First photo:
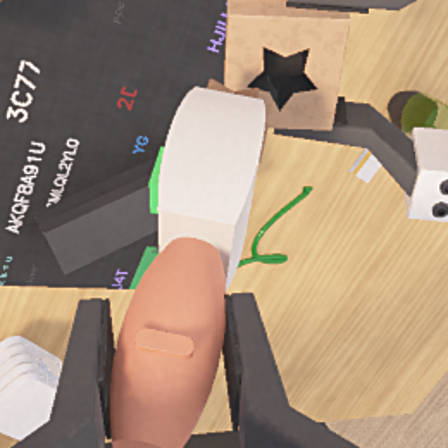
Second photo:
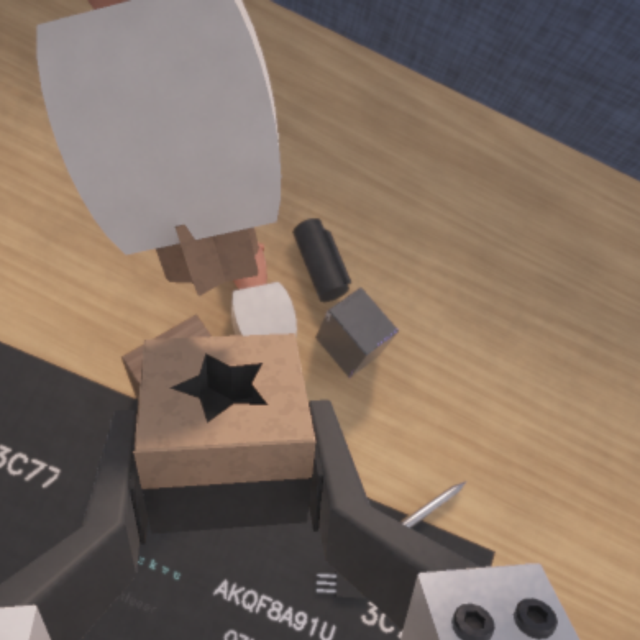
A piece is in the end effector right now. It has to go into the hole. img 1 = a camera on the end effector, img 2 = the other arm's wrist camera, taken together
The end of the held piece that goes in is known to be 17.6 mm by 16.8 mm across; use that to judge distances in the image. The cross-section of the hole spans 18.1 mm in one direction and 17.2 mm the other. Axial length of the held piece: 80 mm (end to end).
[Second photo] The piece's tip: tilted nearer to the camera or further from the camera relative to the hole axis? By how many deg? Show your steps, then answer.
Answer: If it were straight, the piece would be seen about 57° from end-on
It's seen about 68° from end-on
Its rear end leans 68 - 57 = 11° further from the camera, so its tip points nearer to the camera
Final answer: nearer, 11 deg
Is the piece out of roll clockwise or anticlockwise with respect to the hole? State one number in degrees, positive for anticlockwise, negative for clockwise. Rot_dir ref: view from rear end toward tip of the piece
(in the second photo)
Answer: -4
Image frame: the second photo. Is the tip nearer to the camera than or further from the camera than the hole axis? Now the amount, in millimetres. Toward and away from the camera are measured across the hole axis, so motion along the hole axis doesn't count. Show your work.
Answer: The second photo: tip at (218, 272), hole at (223, 385)
The first photo: tip at (232, 107), hole at (283, 77)
Let g be the gap along the axis, d the offset away from the second photo's camera, and s the offset to the right in the second photo
s ≈ 0.2 mm
In the second photo it looks 19.8 mm out along the axis: 0.72 g + 0.69 d = 19.8
In the first photo it looks -12.2 mm across the axis (right is positive): -0.98 d + 0.21 s = -12.2
Solving: g = 15.5 mm, d = 12.5 mm
Final answer: further, 12.5 mm
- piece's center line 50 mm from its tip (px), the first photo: (183, 295)
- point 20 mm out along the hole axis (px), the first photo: (288, 121)
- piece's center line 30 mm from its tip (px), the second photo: (162, 85)
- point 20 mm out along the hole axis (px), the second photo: (218, 291)
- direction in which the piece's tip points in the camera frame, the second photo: [0.21, 0.79, 0.57]
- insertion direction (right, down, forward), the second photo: [-0.04, 0.71, 0.70]
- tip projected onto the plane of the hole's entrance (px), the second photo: (221, 340)
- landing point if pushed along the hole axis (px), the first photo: (232, 74)
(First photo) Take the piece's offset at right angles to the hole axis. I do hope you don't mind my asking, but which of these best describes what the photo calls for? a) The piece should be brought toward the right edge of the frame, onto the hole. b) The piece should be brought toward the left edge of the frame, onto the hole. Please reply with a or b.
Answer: a
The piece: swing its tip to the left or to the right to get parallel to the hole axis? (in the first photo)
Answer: left
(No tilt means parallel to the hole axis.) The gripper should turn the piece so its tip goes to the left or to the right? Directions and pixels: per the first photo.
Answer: So the tip goes to the left.
